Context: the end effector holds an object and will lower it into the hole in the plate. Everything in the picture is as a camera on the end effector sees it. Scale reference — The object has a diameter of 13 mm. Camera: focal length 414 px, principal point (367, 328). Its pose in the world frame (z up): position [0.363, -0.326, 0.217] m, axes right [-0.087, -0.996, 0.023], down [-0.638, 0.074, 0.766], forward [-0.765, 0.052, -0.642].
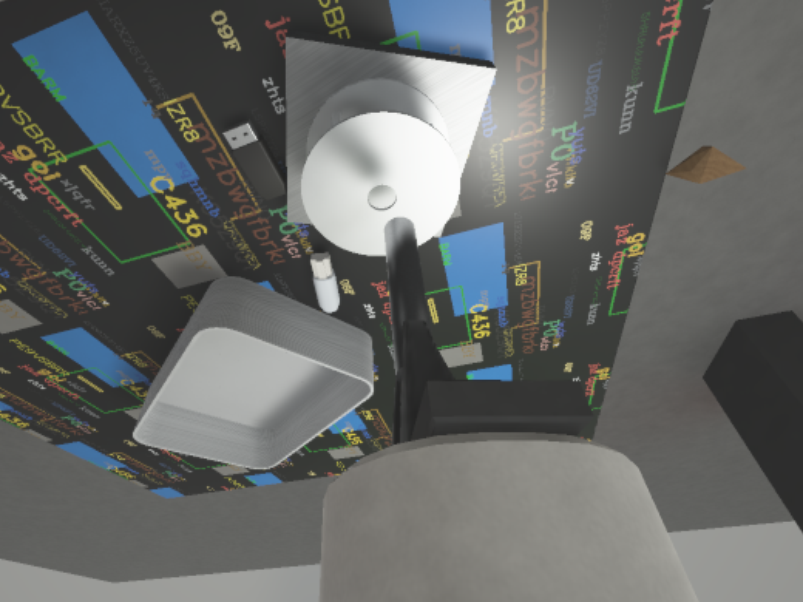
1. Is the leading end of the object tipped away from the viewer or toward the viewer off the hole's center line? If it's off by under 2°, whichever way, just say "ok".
ok
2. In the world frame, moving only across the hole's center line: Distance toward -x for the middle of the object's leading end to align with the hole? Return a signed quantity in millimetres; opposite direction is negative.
+1.5
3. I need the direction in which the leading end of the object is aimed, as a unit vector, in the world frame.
[0.00, 0.00, -1.00]
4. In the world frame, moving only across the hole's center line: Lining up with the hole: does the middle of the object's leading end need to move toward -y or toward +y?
+y
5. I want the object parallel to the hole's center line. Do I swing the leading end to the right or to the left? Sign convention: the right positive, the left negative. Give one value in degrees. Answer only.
0
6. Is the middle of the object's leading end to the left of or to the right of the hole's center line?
right
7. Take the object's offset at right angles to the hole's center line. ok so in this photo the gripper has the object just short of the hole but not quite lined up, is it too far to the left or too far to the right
too far to the right
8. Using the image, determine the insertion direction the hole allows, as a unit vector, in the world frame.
[0.00, 0.00, -1.00]
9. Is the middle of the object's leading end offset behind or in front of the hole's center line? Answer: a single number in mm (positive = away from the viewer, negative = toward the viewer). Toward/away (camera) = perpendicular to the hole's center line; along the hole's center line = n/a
-1.2
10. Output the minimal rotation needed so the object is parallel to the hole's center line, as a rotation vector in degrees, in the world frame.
[0, 0, 0]
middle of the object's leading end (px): (399, 229)
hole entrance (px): (382, 198)
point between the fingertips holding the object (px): (409, 344)
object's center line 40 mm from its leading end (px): (407, 298)
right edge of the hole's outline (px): (396, 196)
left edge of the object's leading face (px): (384, 231)
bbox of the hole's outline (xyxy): [367, 184, 396, 210]
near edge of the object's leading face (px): (398, 216)
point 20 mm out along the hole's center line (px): (384, 224)
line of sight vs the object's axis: 37°
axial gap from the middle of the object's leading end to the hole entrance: 27.0 mm
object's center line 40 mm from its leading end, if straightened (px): (407, 298)
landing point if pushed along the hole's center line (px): (395, 194)
